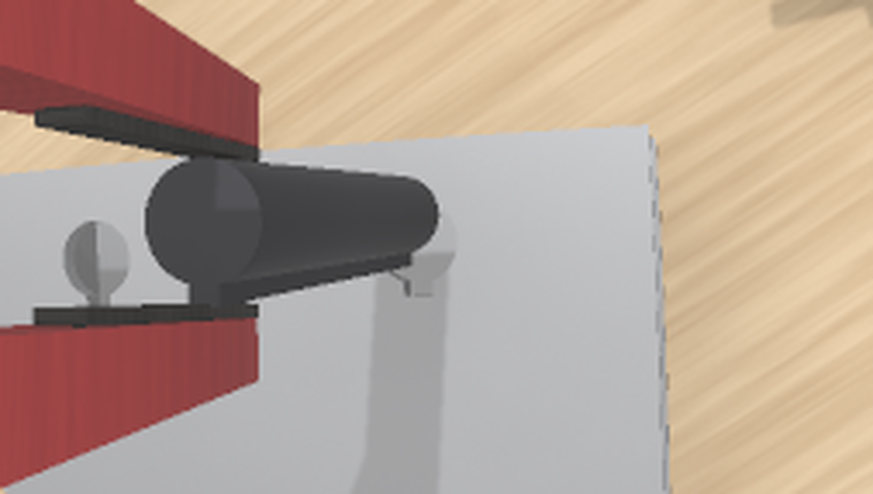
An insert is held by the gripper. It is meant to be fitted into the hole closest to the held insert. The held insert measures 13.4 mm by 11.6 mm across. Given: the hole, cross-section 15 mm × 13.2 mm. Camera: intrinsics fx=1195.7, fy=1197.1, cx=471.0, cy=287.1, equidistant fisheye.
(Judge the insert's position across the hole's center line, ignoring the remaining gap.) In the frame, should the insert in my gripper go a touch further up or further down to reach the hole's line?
down
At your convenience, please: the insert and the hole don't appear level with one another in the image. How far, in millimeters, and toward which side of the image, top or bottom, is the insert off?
Toward the top, 4.3 mm
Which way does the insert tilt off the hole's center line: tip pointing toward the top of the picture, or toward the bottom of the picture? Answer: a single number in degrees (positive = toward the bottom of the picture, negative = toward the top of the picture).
0
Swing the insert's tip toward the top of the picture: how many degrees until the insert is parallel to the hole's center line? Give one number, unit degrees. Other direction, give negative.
0
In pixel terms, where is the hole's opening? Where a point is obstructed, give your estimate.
(416, 241)
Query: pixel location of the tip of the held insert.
(401, 214)
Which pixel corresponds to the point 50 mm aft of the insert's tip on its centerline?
(289, 218)
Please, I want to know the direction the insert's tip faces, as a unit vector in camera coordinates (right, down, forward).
[0.18, -0.07, 0.98]
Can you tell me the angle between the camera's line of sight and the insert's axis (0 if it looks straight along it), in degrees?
14 deg
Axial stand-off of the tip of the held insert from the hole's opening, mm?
Hard to tell from nearly end-on: about 2 to 22 mm. A look from the side would settle it.
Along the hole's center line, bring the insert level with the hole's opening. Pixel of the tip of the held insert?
(415, 214)
